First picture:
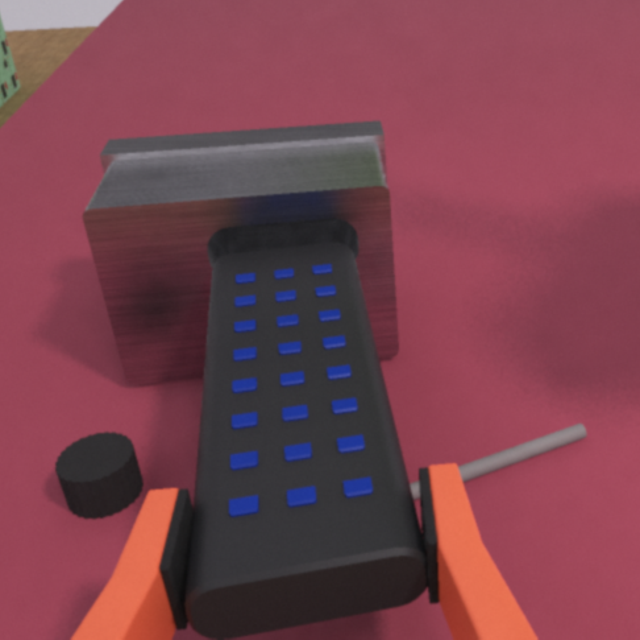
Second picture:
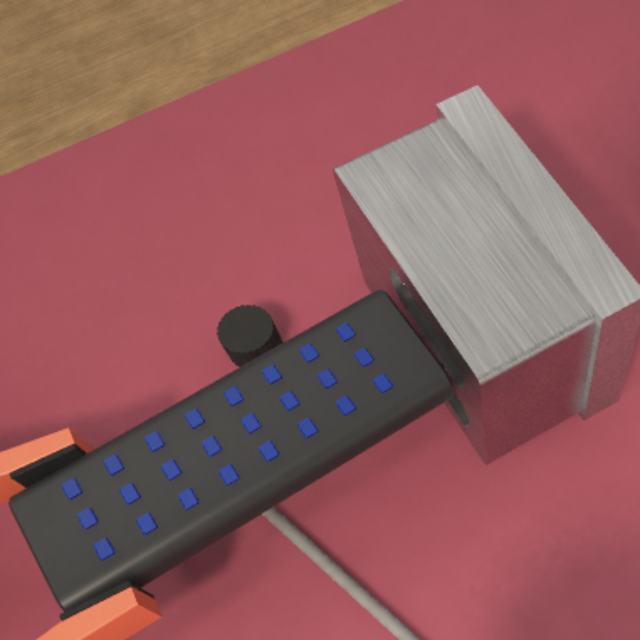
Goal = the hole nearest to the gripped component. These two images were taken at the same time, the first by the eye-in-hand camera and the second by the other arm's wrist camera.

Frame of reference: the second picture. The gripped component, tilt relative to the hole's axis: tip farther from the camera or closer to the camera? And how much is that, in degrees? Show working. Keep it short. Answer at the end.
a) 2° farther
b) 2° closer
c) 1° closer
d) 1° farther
If it were straight, the gripped component would be seen about 80° from end-on
It's seen about 78° from end-on
Its rear end leans 80 - 78 = 2° closer to the camera, so its tip points farther from the camera
Answer: a
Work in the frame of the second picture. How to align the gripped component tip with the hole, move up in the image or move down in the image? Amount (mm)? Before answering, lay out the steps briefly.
Tip at (417, 341), hole at (426, 328)
Gap along the axis ≈ 3.3 mm
Pushed straight in, it lands at (427, 336)
Its miss has a component of 7.1 px down in the image
Scale that way ≈ 3.47 px/mm
Offset = 7.1 / 3.47 = 2.0 mm
Answer: Up, 2.0 mm
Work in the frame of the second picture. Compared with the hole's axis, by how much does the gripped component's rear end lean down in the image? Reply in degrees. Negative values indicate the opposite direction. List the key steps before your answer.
Tip at (417, 341)
50 mm back along its center line: (268, 429)
If it were straight, that would be at (264, 422)
The difference has a component of 7.9 px down in the image
At about 3.59 px/mm, that's 7.9 / 3.59 = 2.2 mm
Its rear end leans asin(2.2 / 50) = 3° that way, so its tip points up in the image
Answer: 3
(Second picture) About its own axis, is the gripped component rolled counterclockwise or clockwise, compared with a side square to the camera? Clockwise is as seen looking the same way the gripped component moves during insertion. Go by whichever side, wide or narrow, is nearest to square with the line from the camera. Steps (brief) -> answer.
Across its tip, its midline runs from (383, 296) to (453, 388)
Square to the camera, that would run from (383, 283) to (451, 397)
So it's rolled about 29° counterclockwise
Answer: Counterclockwise
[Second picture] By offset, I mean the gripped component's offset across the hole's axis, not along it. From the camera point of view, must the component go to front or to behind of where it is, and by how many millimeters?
To front, 4.1 mm
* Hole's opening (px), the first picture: (284, 249)
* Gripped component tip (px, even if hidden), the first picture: (285, 268)
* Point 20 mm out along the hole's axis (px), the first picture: (283, 283)
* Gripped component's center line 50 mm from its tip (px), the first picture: (293, 367)
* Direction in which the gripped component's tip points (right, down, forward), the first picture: [-0.21, -0.48, 0.85]
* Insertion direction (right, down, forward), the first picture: [-0.16, -0.49, 0.86]
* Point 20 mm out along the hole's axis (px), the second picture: (365, 360)
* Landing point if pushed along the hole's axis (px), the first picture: (285, 263)
